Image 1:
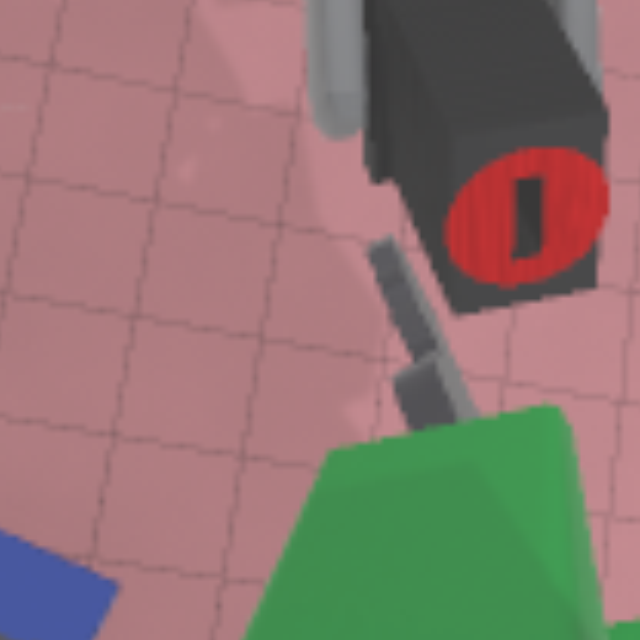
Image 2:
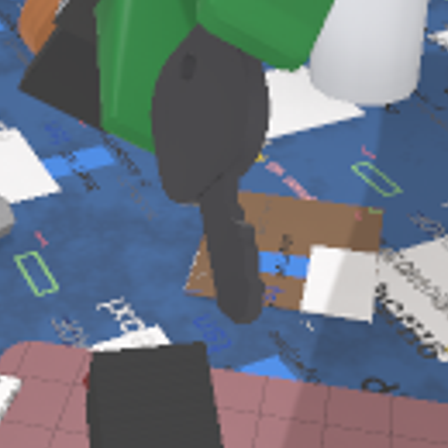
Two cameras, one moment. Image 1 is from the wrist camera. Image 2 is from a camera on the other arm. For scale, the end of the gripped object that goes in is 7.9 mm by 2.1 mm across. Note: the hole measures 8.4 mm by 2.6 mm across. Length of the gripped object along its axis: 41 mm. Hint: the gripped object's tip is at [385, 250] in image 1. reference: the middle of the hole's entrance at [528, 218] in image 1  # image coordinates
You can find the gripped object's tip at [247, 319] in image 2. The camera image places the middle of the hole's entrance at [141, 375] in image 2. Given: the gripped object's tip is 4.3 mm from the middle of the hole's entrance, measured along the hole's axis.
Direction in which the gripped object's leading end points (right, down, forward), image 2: [0.13, 0.85, -0.51]
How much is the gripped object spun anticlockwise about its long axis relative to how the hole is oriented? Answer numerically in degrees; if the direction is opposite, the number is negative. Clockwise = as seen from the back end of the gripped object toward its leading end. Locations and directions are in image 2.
23
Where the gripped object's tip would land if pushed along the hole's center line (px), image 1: [370, 214]
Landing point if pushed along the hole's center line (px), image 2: [254, 354]
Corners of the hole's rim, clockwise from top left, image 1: [514, 179], [546, 173], [542, 254], [511, 260]
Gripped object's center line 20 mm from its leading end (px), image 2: [218, 172]
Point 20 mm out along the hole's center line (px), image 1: [613, 389]
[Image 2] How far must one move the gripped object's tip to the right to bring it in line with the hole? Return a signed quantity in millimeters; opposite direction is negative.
-13.3
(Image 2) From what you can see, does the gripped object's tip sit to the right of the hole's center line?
Yes
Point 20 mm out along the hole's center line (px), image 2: [121, 223]
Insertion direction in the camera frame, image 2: [0.13, 0.85, -0.52]
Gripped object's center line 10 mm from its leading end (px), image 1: [422, 338]
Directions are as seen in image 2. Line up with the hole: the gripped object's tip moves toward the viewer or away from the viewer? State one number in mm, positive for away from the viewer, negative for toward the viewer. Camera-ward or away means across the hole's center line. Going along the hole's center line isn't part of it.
0.9
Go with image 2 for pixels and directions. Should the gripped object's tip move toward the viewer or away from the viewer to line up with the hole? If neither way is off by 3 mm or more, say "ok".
ok
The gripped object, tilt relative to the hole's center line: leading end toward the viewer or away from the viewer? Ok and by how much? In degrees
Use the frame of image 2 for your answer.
0 deg
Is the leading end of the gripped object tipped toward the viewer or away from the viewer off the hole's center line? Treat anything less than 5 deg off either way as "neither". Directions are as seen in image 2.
neither
